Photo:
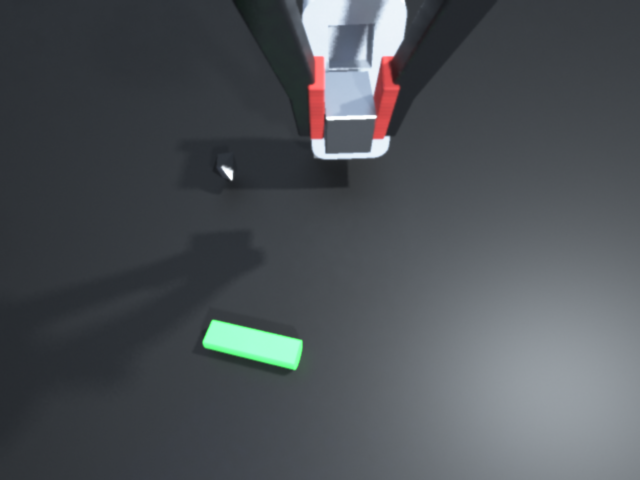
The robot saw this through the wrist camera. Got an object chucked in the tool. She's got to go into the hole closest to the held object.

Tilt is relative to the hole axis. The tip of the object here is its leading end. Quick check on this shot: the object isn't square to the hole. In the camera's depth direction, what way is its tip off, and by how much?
Toward the camera, 3°
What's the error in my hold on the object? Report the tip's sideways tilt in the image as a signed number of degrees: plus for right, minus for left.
-2°
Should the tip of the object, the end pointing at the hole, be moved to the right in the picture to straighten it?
Yes
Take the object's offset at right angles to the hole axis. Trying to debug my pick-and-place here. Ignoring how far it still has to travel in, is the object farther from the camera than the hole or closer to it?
Farther
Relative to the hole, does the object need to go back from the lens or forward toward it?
Forward toward the lens, 1 mm.
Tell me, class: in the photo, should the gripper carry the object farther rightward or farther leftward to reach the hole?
It should carry it farther rightward.
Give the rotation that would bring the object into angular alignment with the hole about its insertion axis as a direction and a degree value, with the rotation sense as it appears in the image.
anticlockwise 3 deg
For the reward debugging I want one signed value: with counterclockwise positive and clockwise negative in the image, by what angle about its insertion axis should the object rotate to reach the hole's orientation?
3°
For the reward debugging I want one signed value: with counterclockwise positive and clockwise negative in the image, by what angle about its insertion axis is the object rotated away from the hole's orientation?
-3°
